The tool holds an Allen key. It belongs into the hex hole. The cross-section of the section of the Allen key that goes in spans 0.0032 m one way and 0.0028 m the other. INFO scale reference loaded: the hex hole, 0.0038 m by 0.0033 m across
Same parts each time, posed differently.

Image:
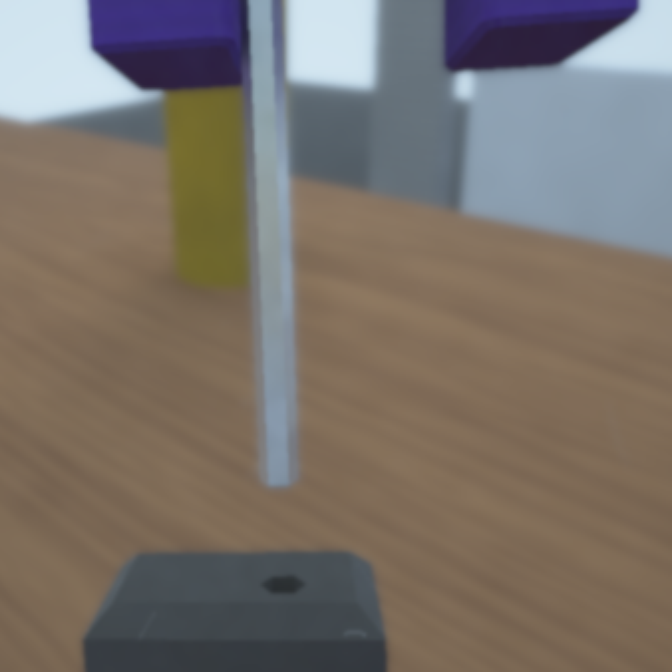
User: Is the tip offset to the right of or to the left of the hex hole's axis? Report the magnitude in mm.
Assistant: 0.0 mm
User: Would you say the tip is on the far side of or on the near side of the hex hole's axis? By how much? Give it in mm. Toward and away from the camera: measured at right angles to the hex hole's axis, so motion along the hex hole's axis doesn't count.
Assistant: 0.0 mm
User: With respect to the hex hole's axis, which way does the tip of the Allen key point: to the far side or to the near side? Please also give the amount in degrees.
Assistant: 0 degrees
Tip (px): (279, 482)
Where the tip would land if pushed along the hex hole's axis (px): (283, 584)
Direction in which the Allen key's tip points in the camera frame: [0.05, 0.99, 0.14]

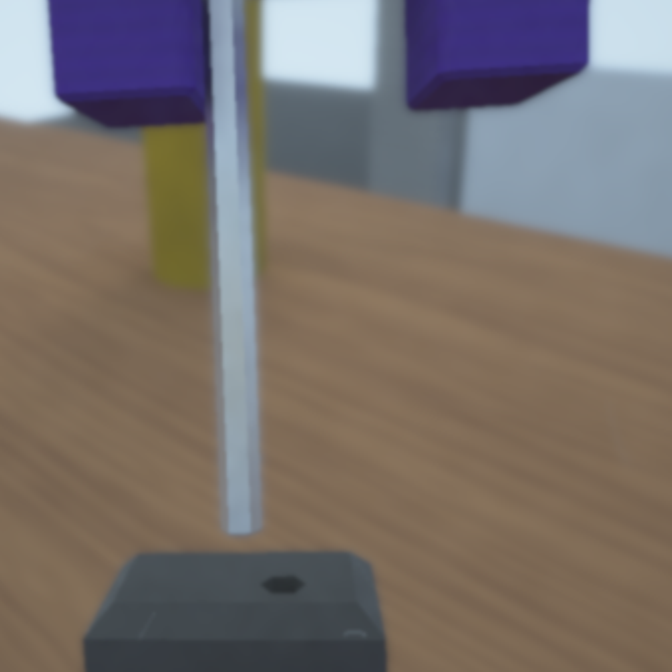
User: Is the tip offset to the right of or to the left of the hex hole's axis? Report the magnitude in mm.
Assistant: 3.1 mm left
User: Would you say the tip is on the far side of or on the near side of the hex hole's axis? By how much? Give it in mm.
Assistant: 4.1 mm to the near side
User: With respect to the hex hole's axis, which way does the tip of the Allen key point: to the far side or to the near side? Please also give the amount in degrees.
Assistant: 8 degrees to the near side
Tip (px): (241, 531)
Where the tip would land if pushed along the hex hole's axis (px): (245, 607)
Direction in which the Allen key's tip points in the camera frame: [0.04, 1.00, 0.00]

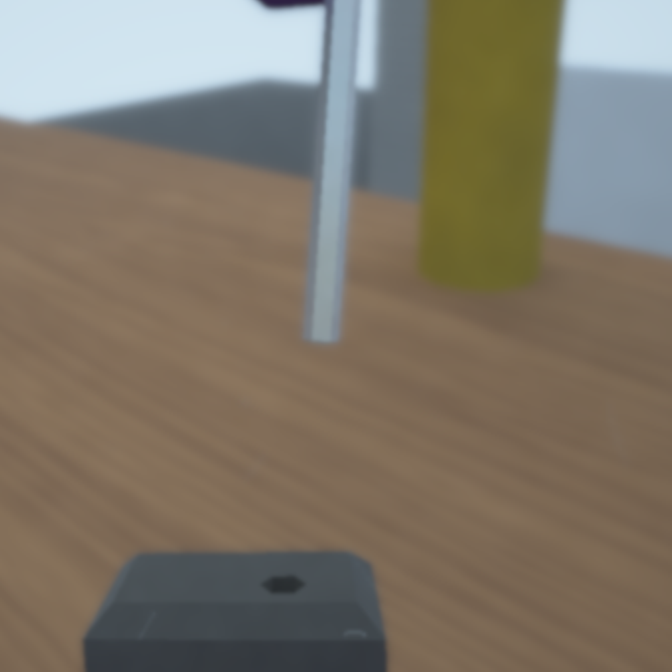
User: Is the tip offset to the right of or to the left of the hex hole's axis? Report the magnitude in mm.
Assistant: 3.9 mm right
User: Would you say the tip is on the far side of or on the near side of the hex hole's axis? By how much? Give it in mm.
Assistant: 8.2 mm to the far side
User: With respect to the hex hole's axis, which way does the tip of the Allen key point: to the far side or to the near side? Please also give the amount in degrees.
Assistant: 5 degrees to the near side
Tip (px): (320, 342)
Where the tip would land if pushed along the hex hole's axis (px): (326, 546)
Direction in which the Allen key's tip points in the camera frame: [-0.06, 1.00, 0.07]

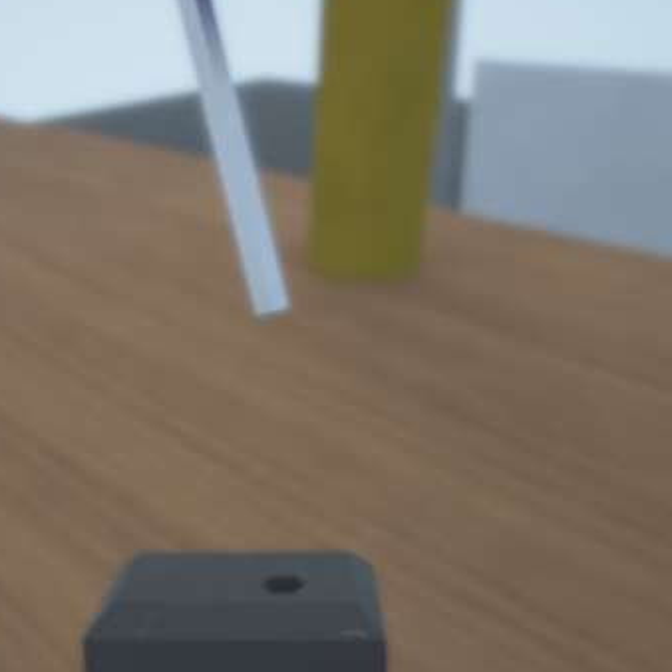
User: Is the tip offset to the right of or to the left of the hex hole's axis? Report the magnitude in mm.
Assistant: 0.0 mm
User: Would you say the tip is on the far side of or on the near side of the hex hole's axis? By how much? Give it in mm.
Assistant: 5.9 mm to the far side
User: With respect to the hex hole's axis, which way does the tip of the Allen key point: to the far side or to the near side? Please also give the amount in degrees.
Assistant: 0 degrees
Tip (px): (272, 312)
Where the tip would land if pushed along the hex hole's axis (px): (281, 556)
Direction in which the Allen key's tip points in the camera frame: [0.25, 0.96, 0.12]

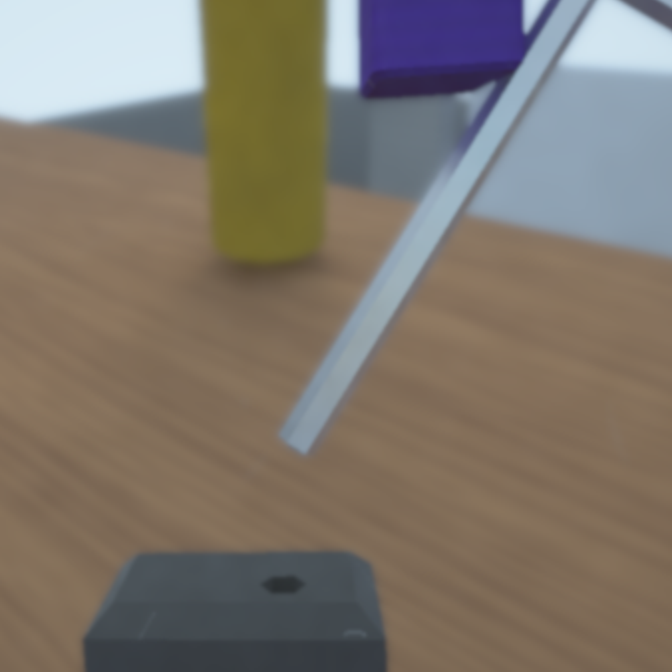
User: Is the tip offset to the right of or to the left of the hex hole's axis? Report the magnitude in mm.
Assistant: 1.3 mm right
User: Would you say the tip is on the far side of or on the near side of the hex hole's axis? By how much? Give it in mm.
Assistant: 2.2 mm to the near side
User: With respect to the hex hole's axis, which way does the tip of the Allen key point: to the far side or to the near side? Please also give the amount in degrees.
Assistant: 5 degrees to the near side
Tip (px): (294, 447)
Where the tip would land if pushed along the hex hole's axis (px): (300, 595)
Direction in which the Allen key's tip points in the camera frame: [-0.52, 0.85, 0.08]

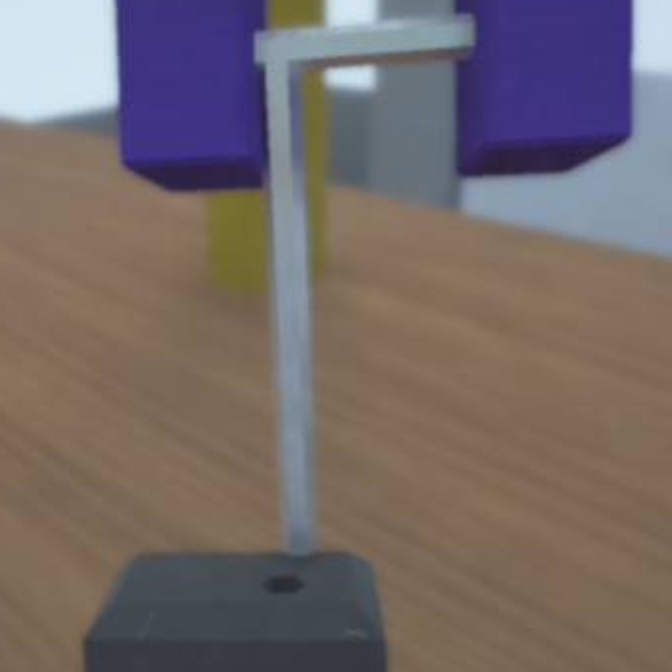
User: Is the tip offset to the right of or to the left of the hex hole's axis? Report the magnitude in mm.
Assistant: 1.5 mm right
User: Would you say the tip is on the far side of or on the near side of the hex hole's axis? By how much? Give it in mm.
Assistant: 6.1 mm to the far side
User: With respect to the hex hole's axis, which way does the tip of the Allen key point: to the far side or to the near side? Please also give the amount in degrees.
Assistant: 5 degrees to the far side
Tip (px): (300, 550)
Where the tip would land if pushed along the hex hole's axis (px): (300, 555)
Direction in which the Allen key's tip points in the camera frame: [0.06, 0.97, 0.22]

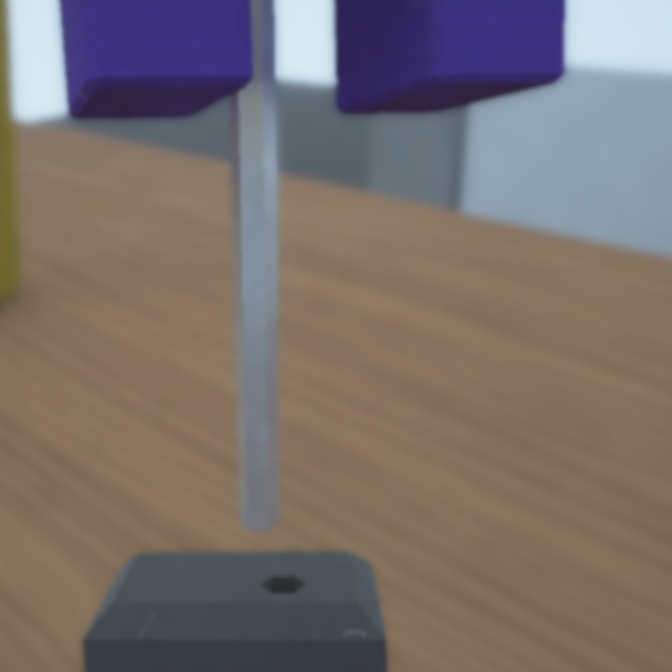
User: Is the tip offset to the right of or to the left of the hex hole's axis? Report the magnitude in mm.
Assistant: 1.7 mm left
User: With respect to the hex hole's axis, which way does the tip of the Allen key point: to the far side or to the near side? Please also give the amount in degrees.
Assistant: 11 degrees to the far side
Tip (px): (259, 523)
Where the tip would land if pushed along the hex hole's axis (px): (261, 585)
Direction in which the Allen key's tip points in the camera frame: [0.03, 0.94, 0.33]
